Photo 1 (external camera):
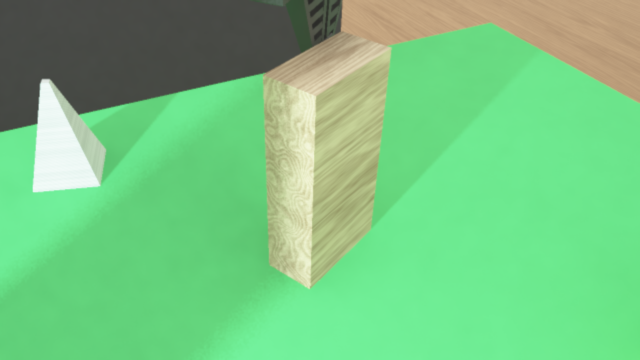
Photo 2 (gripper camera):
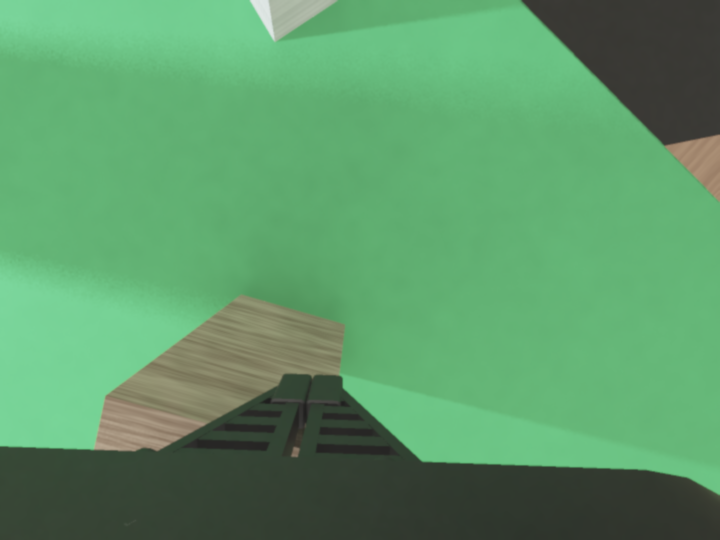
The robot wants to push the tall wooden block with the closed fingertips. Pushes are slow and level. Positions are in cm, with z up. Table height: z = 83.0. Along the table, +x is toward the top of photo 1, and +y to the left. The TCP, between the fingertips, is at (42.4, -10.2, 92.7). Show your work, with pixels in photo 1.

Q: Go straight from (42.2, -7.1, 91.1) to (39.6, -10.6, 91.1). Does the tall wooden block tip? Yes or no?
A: Center of mass: (325, 164)
Path: (257, 96) to (325, 125)
The push is 8.1 cm up, and the edge of the base is 1.4 cm past the center of mass.
Tipping takes table friction over about 0.2, and most tables have more.
Answer: Yes
